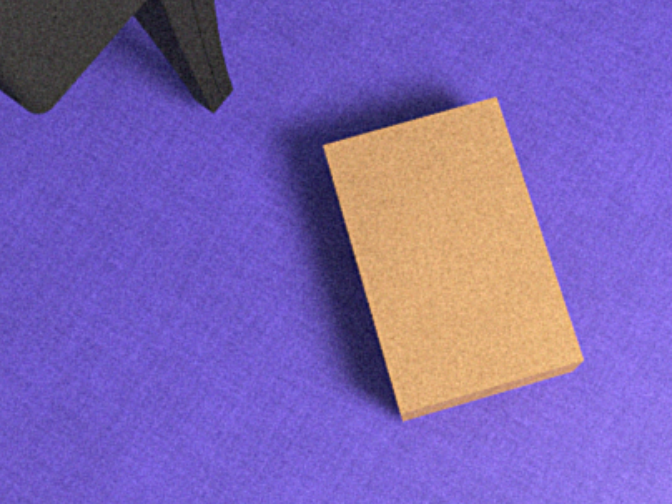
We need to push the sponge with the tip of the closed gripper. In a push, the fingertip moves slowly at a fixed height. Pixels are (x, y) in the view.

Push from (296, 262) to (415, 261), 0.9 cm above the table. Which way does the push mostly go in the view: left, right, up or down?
right

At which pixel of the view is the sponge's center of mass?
(449, 259)

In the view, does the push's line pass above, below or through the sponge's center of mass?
Through it

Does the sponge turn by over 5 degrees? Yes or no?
No
